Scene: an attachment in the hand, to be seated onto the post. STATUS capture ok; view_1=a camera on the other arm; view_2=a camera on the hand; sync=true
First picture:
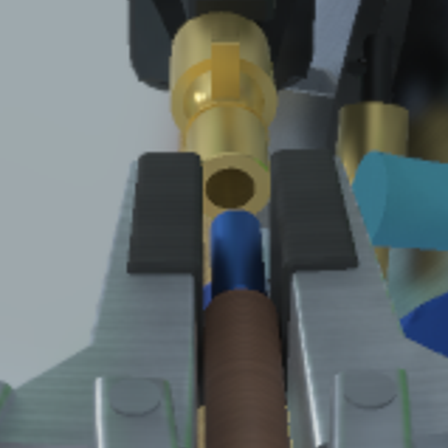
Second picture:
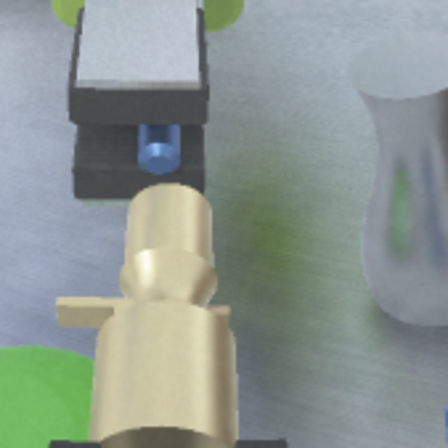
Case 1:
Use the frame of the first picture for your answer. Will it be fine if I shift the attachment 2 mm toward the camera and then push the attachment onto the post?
Yes. It's already straight, so go ahead.
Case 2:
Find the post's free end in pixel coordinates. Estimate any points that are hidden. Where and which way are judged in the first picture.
(235, 224)
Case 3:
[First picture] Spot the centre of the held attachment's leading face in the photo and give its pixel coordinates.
(230, 188)
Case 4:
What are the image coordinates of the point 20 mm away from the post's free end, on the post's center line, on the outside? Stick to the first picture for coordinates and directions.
(231, 151)
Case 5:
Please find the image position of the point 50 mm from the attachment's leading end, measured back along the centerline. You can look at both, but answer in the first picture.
(219, 42)
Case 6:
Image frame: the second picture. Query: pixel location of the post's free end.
(158, 164)
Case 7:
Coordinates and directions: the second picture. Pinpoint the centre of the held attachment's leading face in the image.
(169, 214)
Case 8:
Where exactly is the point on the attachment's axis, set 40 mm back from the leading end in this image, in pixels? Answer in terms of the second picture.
(163, 434)
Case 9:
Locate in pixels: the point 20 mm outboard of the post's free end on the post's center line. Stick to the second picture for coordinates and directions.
(158, 254)
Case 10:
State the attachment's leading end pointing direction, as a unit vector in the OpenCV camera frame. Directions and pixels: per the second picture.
[0.00, -0.54, 0.84]
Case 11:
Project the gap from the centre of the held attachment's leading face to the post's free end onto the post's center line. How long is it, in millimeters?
12 mm
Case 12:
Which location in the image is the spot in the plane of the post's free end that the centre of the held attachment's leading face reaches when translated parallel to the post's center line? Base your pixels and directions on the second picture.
(169, 163)
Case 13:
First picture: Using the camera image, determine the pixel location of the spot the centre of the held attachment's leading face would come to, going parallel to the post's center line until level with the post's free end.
(232, 234)
